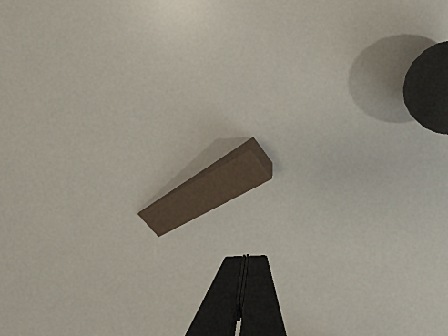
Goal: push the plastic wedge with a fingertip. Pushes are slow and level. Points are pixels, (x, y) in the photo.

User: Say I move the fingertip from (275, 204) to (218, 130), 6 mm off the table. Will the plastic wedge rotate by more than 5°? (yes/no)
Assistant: yes
